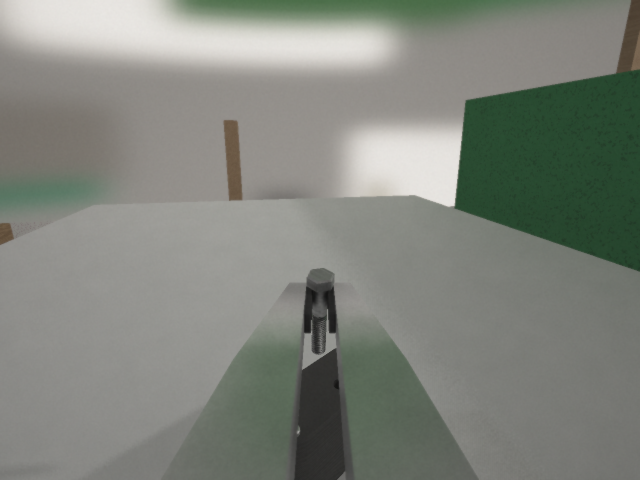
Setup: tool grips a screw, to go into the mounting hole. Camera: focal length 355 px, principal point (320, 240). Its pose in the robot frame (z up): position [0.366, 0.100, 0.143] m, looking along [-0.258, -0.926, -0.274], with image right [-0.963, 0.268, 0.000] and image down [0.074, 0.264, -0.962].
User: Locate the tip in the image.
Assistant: (318, 349)
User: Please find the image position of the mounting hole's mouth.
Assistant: (340, 384)
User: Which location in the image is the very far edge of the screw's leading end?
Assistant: (318, 344)
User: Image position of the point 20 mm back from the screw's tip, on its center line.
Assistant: (319, 311)
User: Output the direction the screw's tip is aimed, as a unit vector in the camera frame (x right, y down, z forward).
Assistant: [-0.03, 0.89, 0.46]
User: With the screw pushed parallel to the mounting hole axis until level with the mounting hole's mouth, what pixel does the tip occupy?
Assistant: (318, 394)
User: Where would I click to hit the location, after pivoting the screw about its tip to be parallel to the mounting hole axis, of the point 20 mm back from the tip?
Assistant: (318, 305)
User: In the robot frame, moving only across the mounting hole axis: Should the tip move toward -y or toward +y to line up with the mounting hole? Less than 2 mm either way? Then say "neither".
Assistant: -y
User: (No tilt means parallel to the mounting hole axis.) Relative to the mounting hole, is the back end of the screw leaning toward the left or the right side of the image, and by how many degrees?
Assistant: Toward the right side, 2 degrees
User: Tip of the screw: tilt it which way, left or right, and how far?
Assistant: 2° to the right
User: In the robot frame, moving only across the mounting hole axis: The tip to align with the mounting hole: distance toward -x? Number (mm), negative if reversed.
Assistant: 11
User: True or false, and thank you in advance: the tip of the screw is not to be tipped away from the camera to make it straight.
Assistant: True
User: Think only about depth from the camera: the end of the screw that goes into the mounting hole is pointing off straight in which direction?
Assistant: Away from the camera
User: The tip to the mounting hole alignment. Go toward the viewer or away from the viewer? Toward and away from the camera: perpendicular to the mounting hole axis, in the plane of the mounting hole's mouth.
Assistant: away
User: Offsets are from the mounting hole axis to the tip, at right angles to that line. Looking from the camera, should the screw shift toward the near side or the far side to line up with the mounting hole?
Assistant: Far side
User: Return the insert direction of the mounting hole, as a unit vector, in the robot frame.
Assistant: [0.00, 0.00, -1.00]
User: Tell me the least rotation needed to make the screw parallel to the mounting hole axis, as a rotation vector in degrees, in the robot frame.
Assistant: [11, -2, 0]
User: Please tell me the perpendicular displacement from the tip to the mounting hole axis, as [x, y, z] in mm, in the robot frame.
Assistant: [-11.4, -3.9, 0.0]
